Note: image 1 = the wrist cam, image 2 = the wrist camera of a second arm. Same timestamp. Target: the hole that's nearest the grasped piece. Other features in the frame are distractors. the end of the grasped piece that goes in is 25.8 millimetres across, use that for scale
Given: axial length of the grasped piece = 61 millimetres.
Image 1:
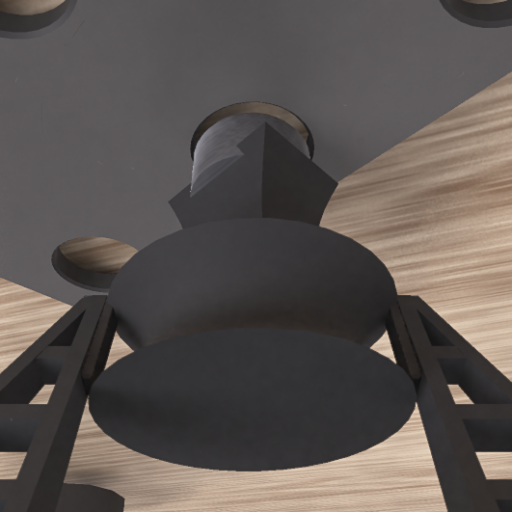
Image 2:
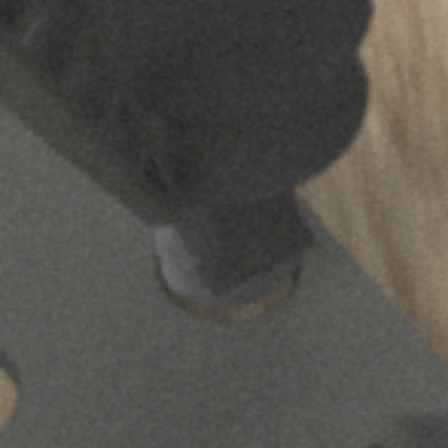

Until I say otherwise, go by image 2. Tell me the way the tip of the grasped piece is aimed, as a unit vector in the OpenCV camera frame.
[0.13, 0.58, 0.80]

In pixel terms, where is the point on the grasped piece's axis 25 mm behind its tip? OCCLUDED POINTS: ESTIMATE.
x=221, y=167

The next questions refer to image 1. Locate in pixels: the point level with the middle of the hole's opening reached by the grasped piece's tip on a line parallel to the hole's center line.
x=251, y=152

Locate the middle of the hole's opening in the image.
x=252, y=152

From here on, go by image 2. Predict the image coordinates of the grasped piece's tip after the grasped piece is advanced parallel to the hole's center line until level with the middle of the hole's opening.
x=227, y=265

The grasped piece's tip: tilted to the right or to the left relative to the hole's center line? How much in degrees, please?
4° right

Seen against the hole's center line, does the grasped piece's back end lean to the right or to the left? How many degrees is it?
4° left

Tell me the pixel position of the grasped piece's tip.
x=227, y=258

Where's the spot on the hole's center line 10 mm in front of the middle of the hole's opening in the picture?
x=229, y=230

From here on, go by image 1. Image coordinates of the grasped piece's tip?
x=251, y=158

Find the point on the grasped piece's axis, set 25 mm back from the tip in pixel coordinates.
x=251, y=242

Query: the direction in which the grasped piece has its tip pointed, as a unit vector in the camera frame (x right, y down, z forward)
[0.00, -0.79, 0.61]

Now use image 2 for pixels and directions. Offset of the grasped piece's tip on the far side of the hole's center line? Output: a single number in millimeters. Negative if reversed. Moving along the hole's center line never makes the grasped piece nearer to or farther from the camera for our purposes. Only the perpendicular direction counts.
-0.1

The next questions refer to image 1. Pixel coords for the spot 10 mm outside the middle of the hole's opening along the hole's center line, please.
x=253, y=185

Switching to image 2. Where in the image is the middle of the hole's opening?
x=227, y=265

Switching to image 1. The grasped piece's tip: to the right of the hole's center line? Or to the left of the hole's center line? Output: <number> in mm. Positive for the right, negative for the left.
-0.1

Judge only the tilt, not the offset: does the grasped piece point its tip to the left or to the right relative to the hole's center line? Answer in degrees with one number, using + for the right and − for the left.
1
